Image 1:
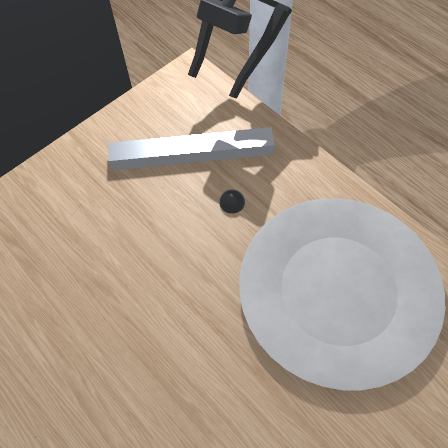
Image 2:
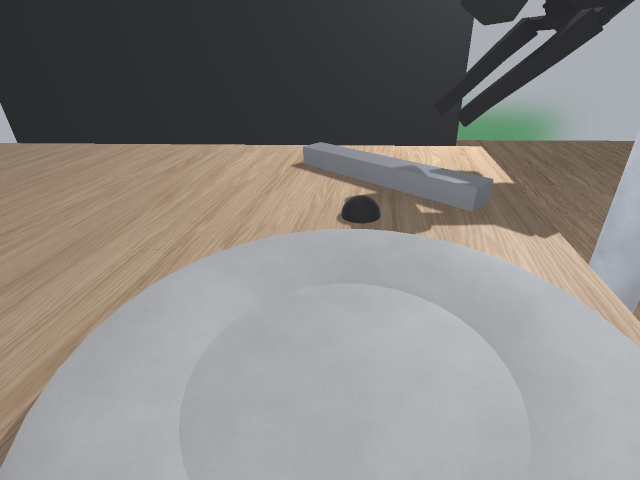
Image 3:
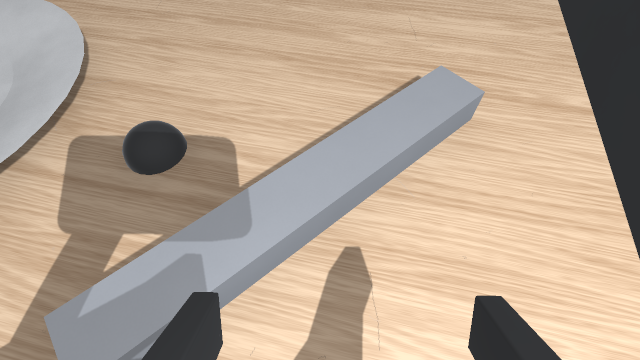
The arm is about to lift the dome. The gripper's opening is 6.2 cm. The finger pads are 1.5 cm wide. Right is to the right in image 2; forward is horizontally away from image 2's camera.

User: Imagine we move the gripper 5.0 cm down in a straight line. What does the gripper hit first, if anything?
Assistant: Nothing
